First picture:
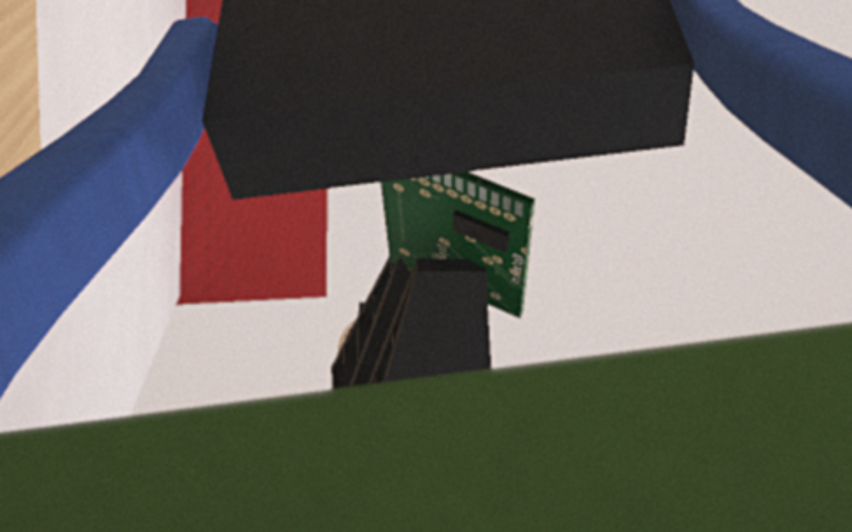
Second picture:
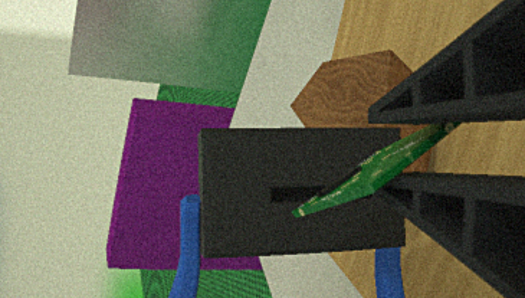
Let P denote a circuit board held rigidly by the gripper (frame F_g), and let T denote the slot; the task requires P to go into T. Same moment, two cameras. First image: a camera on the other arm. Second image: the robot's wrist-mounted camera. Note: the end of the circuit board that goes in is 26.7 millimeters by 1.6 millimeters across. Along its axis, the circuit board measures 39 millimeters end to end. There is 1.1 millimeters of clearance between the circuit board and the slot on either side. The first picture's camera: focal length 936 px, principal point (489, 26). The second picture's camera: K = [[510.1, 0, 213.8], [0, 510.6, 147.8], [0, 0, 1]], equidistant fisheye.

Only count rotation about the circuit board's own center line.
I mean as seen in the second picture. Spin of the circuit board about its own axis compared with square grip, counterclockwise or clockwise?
Counterclockwise
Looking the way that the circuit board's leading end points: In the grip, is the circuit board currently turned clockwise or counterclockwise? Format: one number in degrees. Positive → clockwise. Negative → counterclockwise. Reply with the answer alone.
-31
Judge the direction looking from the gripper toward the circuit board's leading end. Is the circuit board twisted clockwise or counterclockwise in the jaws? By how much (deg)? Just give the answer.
Counterclockwise, 31°
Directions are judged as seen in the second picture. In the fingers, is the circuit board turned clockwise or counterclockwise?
Counterclockwise
